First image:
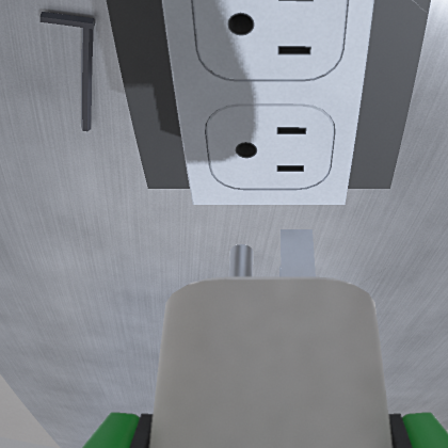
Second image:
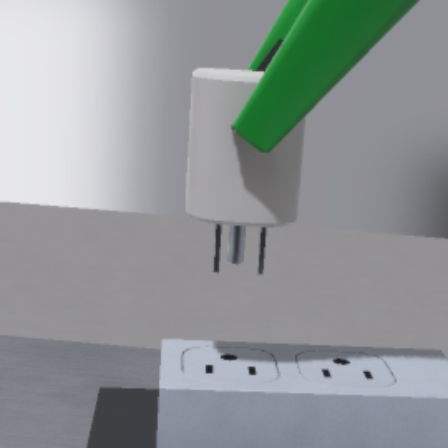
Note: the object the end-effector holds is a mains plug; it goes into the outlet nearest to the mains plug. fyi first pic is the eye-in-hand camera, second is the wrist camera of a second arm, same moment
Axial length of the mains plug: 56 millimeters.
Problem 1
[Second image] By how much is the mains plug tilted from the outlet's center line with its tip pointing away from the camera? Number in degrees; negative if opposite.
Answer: 0
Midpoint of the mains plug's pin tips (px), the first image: (270, 249)
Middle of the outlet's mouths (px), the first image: (270, 150)
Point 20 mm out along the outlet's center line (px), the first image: (270, 212)
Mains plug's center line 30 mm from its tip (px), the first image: (270, 386)
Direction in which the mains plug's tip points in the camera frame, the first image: [0.00, -0.74, 0.68]
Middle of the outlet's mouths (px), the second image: (230, 364)
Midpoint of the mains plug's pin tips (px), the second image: (236, 267)
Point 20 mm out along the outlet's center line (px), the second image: (234, 300)
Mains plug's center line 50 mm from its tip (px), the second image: (248, 95)
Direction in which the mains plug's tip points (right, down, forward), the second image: [-0.07, 0.97, 0.24]
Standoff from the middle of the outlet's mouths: 30.1 mm
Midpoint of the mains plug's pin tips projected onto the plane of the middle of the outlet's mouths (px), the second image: (230, 364)
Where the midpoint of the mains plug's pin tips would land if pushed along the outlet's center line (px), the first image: (270, 150)
